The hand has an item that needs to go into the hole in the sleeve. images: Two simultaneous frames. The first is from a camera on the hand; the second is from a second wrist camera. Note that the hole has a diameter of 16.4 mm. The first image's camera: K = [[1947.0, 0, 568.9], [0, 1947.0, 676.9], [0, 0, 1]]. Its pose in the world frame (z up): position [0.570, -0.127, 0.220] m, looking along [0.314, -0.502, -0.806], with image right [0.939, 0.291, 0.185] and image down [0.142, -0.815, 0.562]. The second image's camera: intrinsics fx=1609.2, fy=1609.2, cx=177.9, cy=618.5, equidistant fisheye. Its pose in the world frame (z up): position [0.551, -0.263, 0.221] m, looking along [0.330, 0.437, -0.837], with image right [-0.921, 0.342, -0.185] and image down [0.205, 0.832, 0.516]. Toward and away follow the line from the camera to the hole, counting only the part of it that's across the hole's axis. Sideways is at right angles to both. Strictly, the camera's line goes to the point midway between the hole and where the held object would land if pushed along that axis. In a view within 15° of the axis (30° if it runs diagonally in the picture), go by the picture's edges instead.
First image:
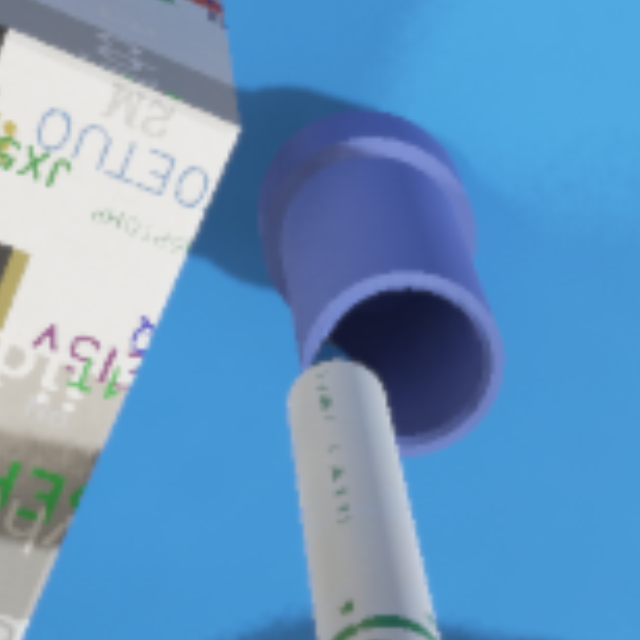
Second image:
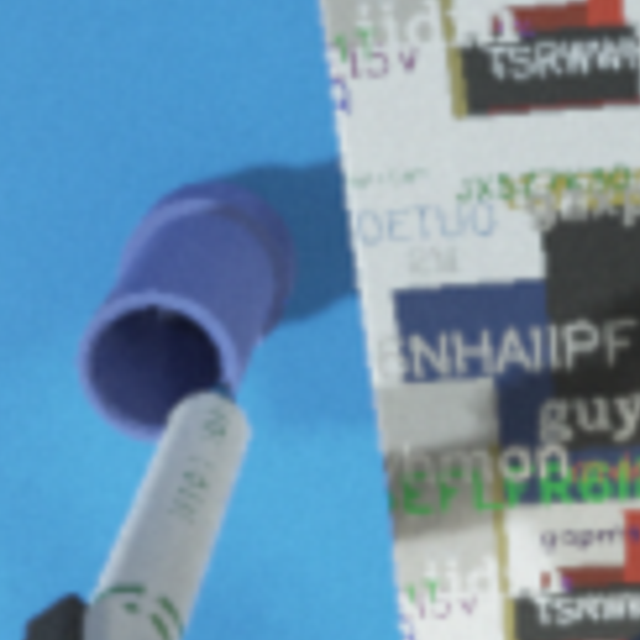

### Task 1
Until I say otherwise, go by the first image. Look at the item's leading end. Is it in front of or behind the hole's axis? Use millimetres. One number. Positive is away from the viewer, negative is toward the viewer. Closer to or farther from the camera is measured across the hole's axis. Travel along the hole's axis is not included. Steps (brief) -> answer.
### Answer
The first image: leading end at (326, 342), hole at (404, 367)
The second image: leading end at (227, 384), hole at (157, 369)
Let g be the gap along the axis, d the offset away from the first image's camera, and s the offset to the right in the first image
s ≈ -6.9 mm
In the first image it looks -4.2 mm out along the axis: 0.44 g + 0.9 d + 0.04 s = -4.2
In the second image it looks -2.3 mm out along the axis: 0.43 g - 0.29 d + 0.86 s = -2.3
Solving: g = 4.1 mm, d = -6.4 mm
Answer: -6.4
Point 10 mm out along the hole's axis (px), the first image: (416, 412)
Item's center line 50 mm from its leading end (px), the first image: (374, 622)
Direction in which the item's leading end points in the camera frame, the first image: [-0.17, -0.56, 0.81]
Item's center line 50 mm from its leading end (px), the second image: (146, 593)
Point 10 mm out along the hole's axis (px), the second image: (140, 402)
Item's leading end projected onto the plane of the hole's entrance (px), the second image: (233, 371)
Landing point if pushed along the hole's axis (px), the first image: (322, 324)
